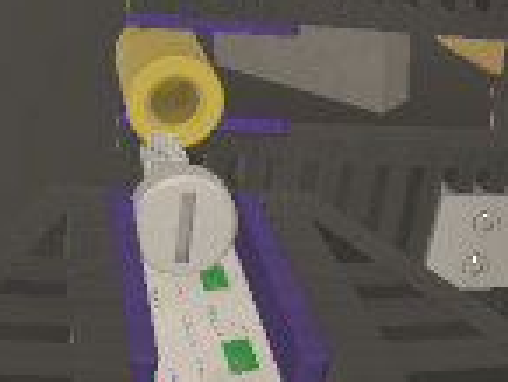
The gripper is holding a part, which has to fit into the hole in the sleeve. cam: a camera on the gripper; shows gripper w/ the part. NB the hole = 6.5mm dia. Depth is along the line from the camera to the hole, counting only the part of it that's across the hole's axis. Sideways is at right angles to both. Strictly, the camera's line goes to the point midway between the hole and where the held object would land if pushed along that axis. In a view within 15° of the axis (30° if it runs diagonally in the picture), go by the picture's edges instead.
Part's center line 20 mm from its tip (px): (180, 213)
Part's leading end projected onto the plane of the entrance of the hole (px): (147, 100)
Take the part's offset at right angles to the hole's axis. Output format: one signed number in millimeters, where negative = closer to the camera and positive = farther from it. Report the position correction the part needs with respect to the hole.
1.8
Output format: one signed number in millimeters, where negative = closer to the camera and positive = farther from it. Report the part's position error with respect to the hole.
-1.8
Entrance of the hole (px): (175, 104)
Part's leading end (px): (161, 151)
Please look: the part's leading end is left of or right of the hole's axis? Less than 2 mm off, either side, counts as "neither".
Left
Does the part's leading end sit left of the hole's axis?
Yes
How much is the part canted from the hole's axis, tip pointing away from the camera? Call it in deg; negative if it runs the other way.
7.1
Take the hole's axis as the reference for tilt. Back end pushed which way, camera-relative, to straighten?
Away from the camera.
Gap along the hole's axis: 16.6 mm
